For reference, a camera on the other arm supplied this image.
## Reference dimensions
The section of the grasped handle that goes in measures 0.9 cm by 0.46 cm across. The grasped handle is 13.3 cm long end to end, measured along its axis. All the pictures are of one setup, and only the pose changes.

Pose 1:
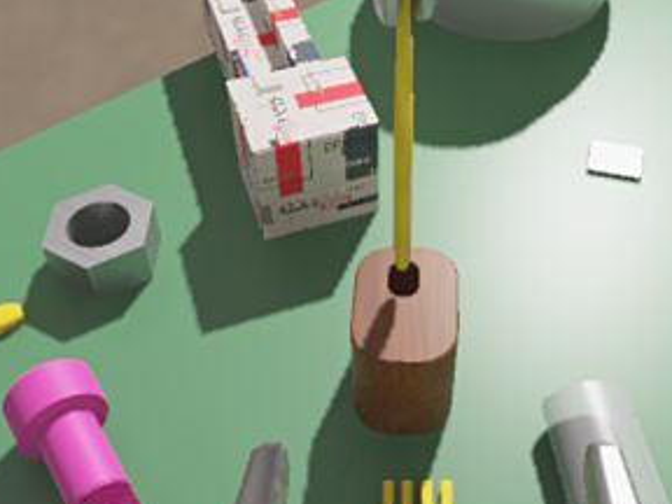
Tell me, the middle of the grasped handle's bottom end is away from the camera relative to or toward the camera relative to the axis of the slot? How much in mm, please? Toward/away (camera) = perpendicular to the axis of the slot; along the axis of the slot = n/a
Toward, 1.1 mm
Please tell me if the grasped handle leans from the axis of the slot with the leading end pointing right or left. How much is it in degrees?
Right, 0.4 deg
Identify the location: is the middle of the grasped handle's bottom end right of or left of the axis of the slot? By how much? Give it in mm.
Left, 0.5 mm
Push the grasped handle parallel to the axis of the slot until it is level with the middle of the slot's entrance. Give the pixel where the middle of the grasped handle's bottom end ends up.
[402, 281]

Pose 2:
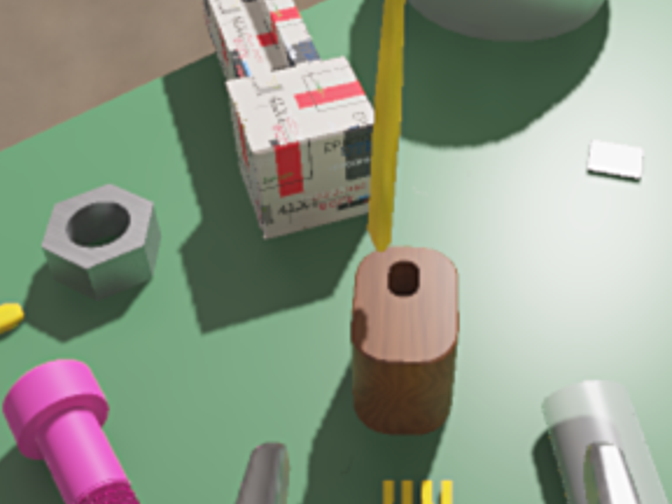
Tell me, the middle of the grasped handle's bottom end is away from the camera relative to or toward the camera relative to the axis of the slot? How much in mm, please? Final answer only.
Away, 0.6 mm
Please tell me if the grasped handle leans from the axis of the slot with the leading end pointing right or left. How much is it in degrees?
Left, 2.8 deg
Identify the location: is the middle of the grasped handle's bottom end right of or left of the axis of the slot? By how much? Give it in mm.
Left, 7.0 mm
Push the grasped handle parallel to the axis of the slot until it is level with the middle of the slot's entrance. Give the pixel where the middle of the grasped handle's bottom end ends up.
[379, 276]

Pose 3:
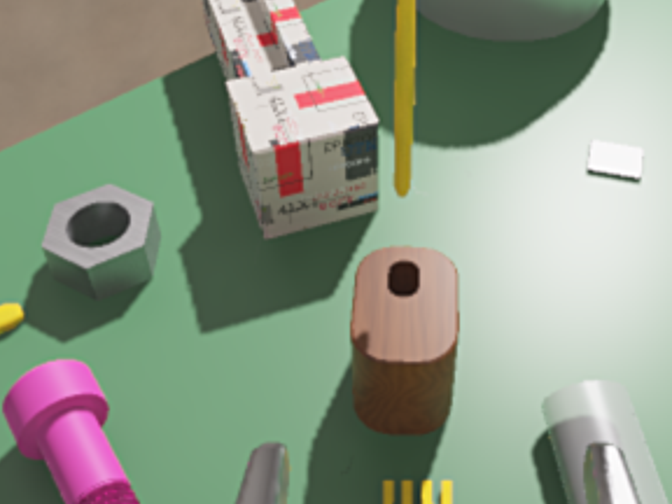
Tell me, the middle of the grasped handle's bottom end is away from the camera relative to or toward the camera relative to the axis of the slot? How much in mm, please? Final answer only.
Away, 7.3 mm
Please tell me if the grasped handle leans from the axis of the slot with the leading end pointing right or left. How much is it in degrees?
Left, 0.2 deg
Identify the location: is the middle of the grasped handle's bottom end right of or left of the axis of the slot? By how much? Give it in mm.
Left, 0.9 mm
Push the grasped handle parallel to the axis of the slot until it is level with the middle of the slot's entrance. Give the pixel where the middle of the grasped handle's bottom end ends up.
[401, 258]

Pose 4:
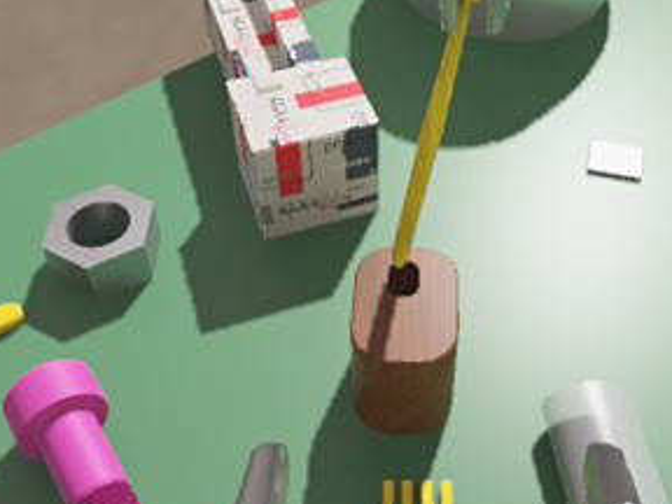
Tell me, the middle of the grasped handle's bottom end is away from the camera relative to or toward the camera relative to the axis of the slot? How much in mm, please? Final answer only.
Away, 2.9 mm
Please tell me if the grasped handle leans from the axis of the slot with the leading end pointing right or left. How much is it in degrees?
Left, 9.1 deg
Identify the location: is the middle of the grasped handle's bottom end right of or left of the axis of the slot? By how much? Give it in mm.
Left, 1.7 mm
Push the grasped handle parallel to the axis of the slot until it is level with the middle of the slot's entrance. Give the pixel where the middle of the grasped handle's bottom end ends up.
[397, 270]

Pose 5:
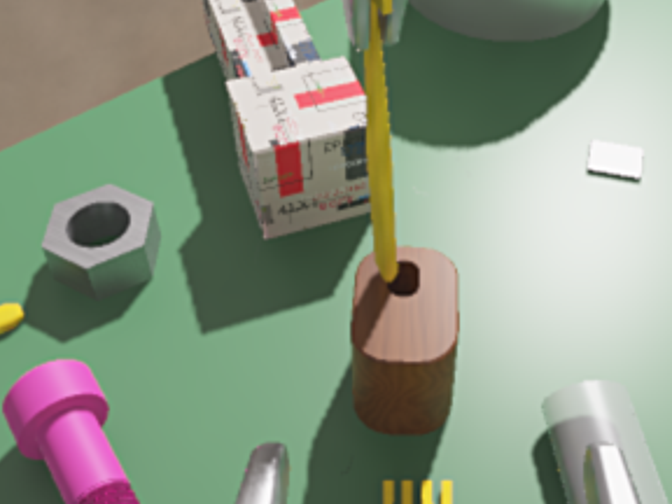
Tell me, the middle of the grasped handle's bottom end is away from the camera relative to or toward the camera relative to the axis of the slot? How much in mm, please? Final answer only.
Away, 1.3 mm
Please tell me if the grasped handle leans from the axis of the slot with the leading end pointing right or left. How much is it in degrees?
Right, 2.2 deg
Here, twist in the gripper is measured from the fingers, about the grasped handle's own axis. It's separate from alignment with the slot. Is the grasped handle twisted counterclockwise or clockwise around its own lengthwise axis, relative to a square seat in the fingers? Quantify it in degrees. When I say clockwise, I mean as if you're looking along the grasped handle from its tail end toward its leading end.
Counterclockwise, 5.7 deg
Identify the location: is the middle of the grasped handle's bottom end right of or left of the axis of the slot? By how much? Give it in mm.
Left, 5.0 mm
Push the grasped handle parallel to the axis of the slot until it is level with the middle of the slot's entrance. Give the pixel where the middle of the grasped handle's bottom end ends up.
[386, 274]

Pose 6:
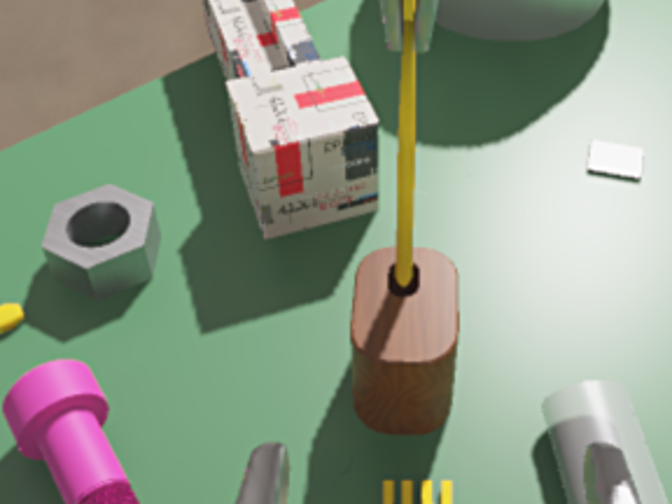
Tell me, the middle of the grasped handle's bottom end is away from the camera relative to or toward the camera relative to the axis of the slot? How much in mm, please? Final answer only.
0.0 mm
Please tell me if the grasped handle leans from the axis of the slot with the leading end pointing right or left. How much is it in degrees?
0.0 deg
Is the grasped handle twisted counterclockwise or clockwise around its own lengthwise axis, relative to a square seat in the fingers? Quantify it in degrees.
0.0 deg
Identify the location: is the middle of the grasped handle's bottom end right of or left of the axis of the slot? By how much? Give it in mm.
0.0 mm
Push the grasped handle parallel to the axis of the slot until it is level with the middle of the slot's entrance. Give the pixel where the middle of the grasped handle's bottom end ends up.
[403, 278]

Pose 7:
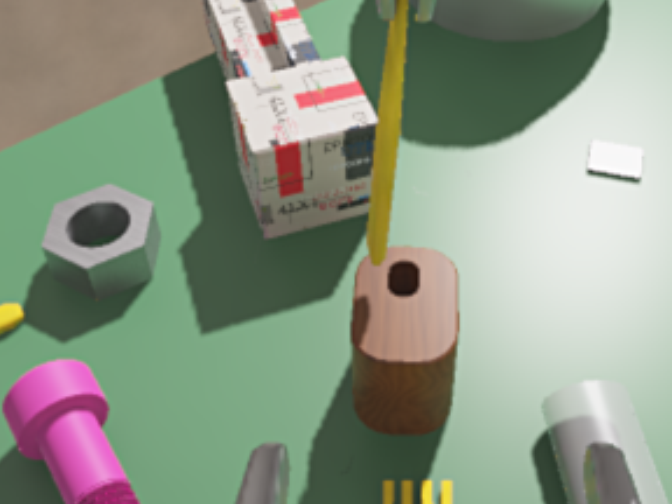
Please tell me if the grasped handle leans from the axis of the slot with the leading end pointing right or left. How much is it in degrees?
Left, 4.1 deg
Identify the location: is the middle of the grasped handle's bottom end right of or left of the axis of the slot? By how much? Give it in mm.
Left, 8.0 mm
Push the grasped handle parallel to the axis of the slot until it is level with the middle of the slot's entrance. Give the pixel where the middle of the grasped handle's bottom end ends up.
[375, 278]

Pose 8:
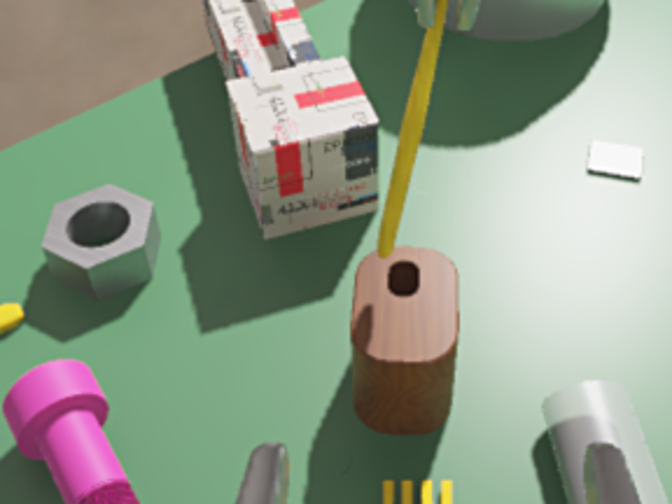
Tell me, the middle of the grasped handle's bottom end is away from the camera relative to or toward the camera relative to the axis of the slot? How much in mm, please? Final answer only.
Away, 0.1 mm
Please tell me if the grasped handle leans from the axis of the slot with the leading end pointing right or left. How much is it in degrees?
Left, 8.1 deg
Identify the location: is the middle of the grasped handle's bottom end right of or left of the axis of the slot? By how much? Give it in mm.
Left, 5.8 mm
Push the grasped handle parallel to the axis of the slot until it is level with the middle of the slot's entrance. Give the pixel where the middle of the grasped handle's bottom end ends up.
[383, 278]
